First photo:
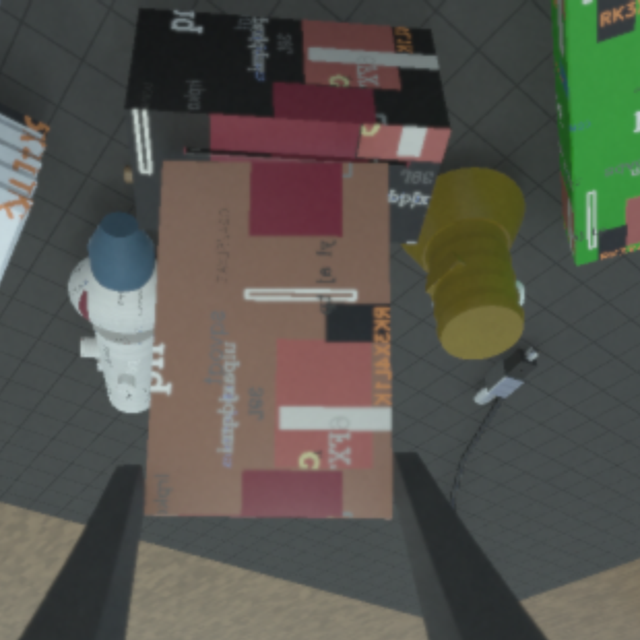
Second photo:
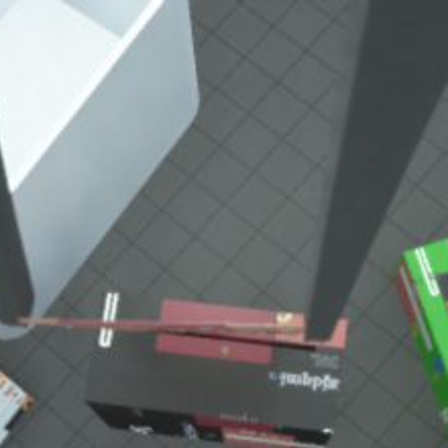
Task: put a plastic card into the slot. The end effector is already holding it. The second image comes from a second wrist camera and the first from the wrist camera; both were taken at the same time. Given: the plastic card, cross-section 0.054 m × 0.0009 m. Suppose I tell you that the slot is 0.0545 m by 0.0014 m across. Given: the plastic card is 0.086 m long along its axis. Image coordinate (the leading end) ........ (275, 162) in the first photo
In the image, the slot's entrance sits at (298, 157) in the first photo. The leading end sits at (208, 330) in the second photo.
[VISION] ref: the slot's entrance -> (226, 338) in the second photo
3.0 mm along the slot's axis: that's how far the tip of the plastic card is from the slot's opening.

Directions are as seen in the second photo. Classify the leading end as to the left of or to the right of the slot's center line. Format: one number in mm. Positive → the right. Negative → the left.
-5
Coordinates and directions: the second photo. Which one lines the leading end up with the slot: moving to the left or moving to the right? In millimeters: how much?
Right, 5 mm
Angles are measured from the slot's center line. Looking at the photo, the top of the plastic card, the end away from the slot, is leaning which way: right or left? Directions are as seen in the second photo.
left
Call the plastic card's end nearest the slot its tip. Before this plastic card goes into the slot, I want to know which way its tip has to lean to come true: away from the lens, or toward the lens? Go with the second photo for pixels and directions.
Toward the lens
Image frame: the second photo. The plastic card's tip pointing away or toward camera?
away
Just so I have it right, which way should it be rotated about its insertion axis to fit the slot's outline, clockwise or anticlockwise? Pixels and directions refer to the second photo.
Clockwise
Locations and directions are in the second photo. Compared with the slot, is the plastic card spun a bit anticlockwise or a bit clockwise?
anticlockwise
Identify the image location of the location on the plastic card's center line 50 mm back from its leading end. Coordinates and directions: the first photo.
(271, 360)
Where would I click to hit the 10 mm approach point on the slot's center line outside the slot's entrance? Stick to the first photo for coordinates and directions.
(299, 185)
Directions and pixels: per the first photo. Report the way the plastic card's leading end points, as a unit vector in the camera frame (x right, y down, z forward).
[0.01, -0.98, 0.19]
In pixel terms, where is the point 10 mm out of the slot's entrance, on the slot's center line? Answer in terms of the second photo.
(225, 327)
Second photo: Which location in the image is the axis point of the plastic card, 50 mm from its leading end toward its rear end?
(185, 327)
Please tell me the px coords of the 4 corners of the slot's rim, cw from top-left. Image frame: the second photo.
(142, 326), (313, 346), (312, 350), (142, 330)
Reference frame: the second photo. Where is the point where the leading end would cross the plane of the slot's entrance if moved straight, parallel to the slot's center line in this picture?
(209, 334)
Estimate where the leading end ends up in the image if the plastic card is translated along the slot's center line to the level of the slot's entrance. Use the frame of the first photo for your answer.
(275, 154)
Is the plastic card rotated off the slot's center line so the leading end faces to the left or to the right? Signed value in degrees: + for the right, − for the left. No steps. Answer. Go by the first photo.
2
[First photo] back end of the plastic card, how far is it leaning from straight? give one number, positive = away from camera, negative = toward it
+18°
